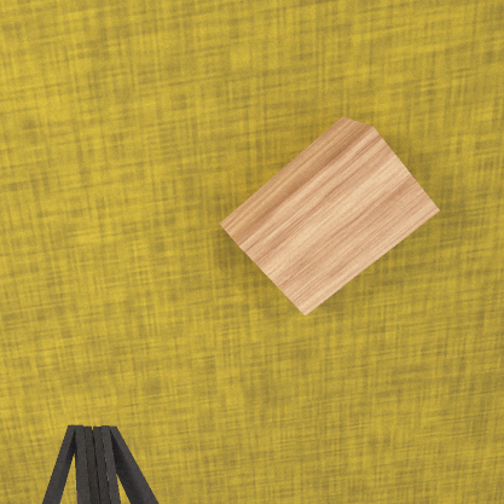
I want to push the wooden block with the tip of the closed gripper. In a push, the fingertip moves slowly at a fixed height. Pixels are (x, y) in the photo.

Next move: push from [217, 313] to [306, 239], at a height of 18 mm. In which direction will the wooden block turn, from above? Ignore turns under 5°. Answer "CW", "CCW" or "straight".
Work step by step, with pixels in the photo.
In the photo, it goes mostly right.
The center of mass is at [323, 217]. Projected to the push's height, it's at [328, 221].
The push's line passes through the center of mass.
Pushing right, through the center of mass, slides it with almost no turn.
Answer: straight
